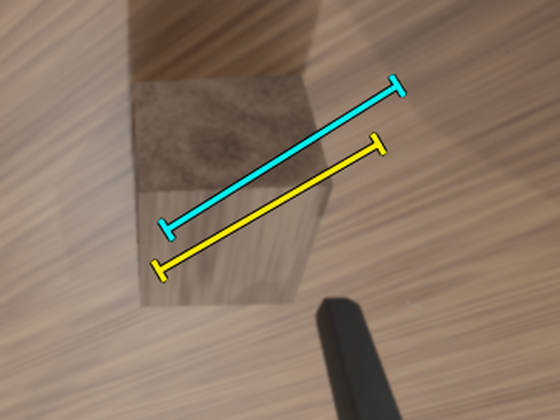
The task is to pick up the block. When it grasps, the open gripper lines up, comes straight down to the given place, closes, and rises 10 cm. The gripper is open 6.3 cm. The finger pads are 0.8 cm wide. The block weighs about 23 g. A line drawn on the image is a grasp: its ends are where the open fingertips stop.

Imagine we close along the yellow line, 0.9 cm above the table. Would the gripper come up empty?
Yes.
